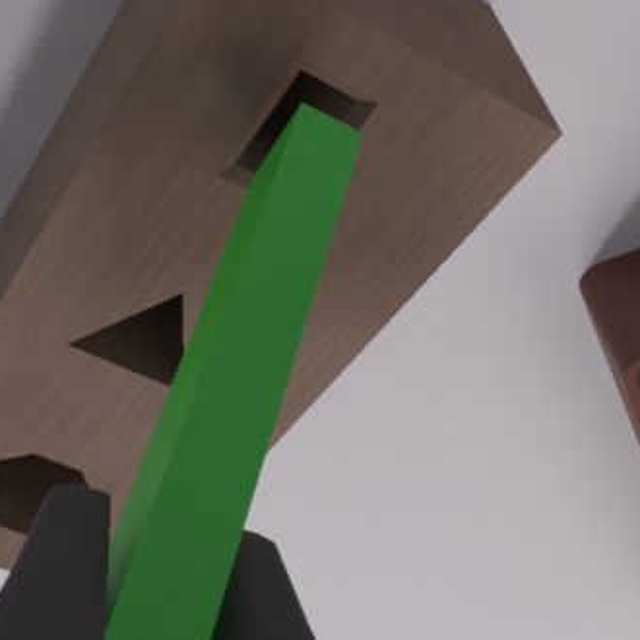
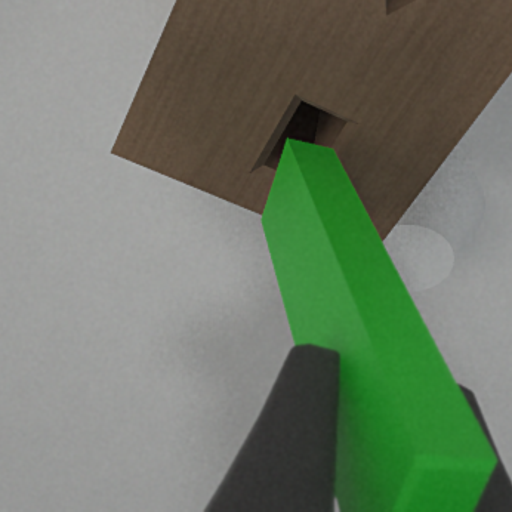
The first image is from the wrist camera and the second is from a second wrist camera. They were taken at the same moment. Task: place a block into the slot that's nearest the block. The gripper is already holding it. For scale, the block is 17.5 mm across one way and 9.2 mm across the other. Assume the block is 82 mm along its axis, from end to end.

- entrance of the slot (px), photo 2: (303, 149)
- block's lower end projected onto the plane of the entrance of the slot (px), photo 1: (302, 126)
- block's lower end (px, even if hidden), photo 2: (296, 182)
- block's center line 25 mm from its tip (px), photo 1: (259, 287)
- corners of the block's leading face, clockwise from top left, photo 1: (306, 105), (356, 130), (306, 197), (260, 174)
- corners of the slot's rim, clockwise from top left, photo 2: (300, 105), (346, 127), (306, 190), (261, 171)
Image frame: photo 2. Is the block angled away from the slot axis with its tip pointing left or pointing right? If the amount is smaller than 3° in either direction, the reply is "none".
left
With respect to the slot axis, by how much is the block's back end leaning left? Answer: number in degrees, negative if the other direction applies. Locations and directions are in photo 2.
-14.0
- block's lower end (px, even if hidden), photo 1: (306, 153)
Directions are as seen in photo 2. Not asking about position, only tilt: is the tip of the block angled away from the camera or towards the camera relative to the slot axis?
away
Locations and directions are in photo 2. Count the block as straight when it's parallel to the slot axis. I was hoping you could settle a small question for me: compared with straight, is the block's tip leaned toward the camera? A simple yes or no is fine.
No
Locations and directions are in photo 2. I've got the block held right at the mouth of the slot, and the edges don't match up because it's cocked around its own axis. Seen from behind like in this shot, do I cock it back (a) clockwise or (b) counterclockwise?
a
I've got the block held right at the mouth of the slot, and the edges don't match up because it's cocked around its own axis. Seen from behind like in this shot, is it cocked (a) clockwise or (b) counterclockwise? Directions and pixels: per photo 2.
b
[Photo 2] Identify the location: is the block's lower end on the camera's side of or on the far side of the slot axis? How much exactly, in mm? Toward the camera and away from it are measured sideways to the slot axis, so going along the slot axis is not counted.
2.4 mm to the far side
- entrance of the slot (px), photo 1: (295, 139)
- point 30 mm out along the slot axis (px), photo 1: (313, 265)
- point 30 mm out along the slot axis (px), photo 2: (283, 256)
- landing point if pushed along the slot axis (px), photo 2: (300, 158)
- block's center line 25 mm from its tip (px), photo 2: (321, 248)
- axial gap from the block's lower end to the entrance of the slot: 7.6 mm
